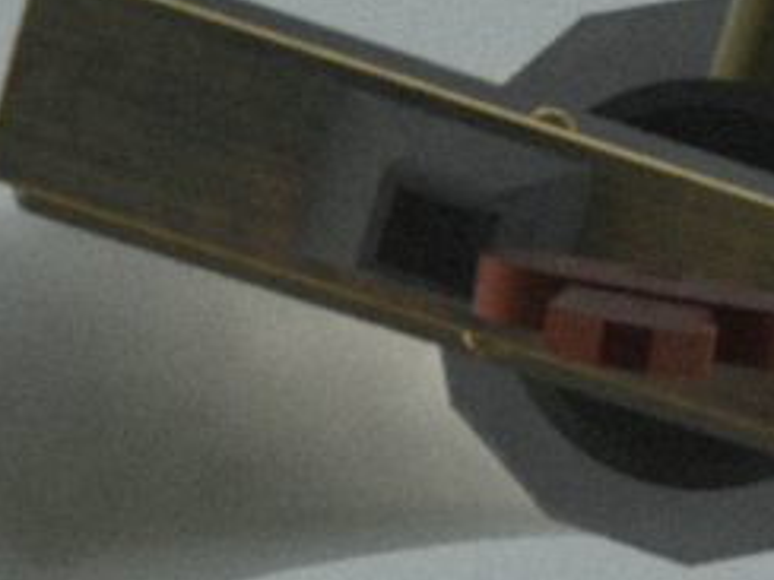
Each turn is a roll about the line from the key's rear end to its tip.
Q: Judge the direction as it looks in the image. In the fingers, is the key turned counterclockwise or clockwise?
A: Counterclockwise
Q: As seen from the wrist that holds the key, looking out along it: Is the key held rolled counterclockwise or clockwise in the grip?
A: Clockwise
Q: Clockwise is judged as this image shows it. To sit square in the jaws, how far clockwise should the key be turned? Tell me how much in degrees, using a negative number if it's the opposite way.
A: +8
